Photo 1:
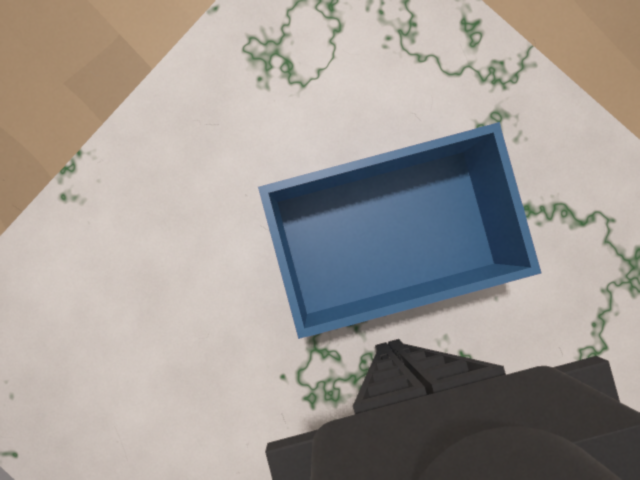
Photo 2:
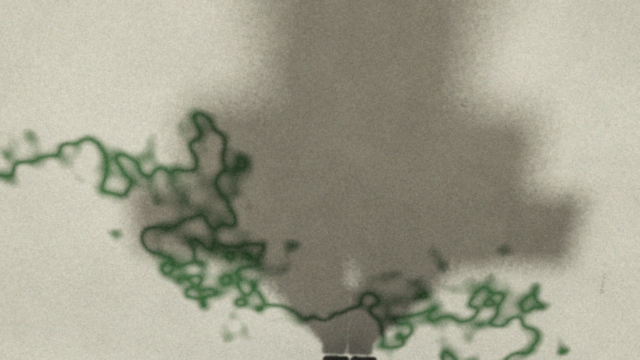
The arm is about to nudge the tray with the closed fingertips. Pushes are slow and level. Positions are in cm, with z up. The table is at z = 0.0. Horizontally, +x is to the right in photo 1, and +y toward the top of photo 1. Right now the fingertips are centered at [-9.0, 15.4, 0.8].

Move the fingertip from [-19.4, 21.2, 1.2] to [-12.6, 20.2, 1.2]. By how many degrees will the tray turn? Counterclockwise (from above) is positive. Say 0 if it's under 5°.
6
